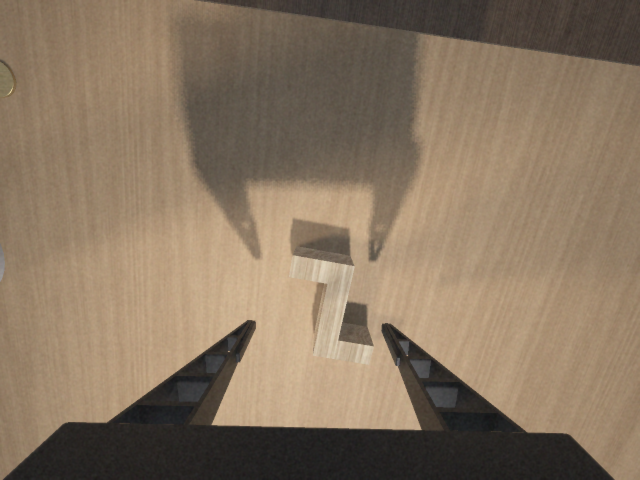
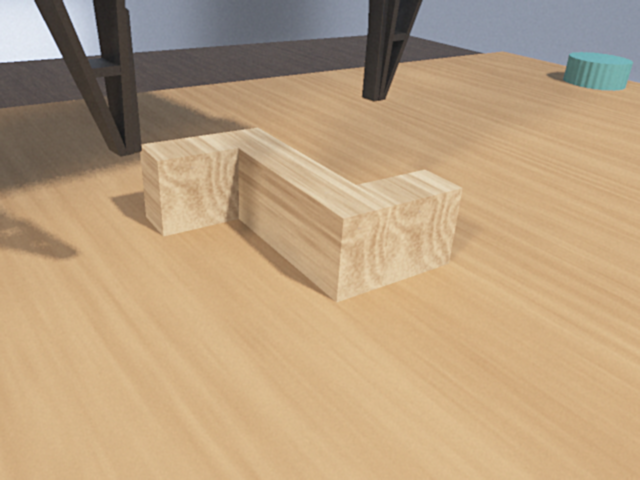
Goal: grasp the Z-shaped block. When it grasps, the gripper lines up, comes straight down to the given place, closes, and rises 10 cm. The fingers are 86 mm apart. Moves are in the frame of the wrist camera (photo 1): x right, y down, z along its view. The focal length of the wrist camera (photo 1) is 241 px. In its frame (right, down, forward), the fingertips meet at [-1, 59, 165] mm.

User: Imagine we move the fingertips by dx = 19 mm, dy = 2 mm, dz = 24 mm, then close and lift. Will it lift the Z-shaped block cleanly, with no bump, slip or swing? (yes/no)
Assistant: yes

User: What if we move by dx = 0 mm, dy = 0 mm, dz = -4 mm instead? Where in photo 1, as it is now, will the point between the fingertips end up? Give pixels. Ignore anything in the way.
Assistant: [318, 327]
